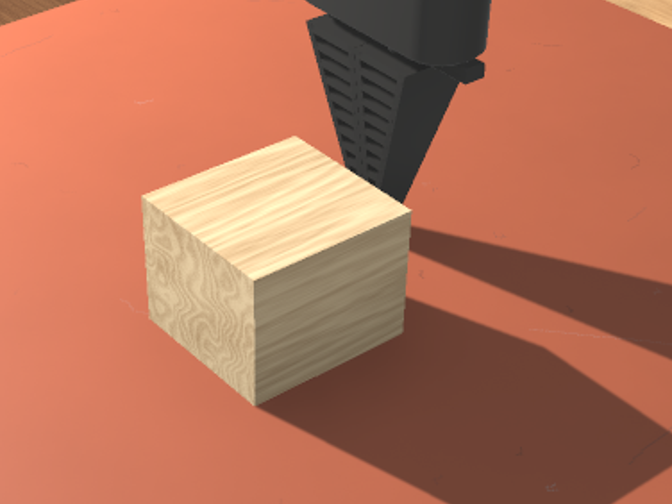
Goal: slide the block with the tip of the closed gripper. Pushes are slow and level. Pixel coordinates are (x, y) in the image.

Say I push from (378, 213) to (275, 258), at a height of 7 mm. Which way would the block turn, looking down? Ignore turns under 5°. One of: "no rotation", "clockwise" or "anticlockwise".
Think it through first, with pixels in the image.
In the image, it goes mostly left.
The center of mass is at (275, 266). Projected to the push's height, it's at (275, 311).
The push's line passes above the center of mass.
Pushing left, above the center of mass, turns it counterclockwise.
Answer: anticlockwise
